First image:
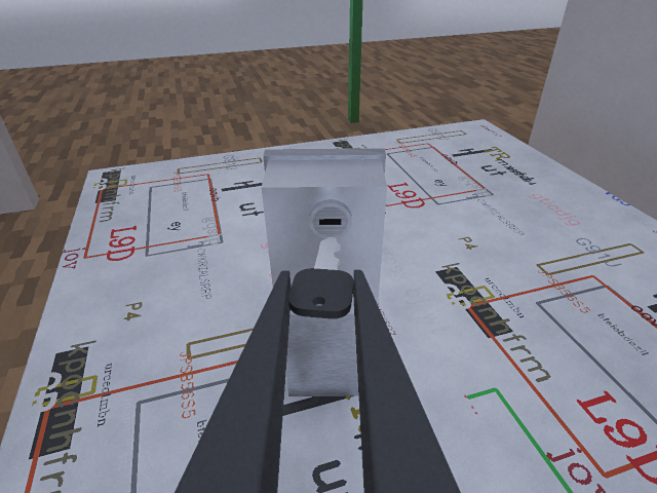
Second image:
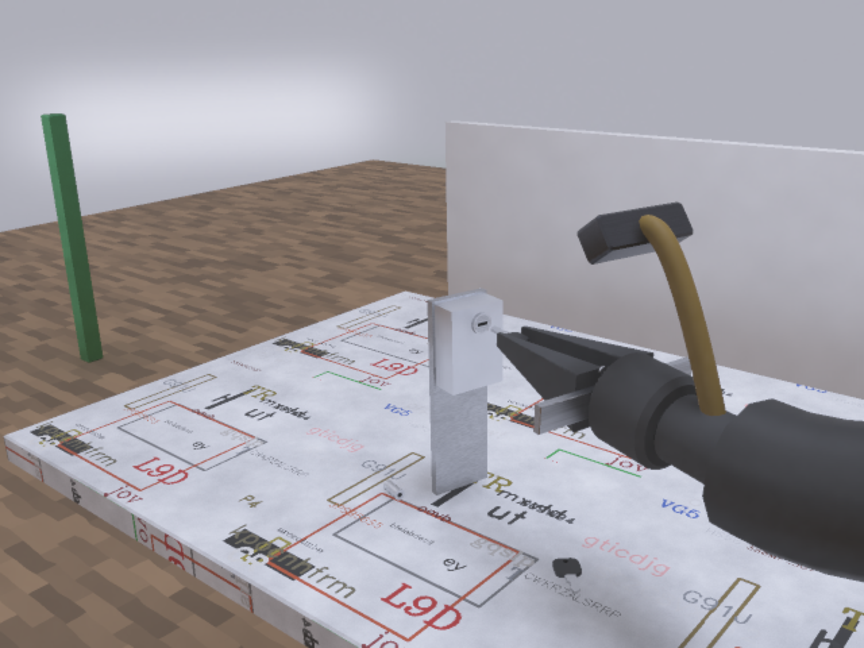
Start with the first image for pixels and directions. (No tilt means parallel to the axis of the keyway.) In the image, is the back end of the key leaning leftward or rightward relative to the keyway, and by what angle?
Leftward, 7°

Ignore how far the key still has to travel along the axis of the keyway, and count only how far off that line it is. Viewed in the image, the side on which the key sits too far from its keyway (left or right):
Right
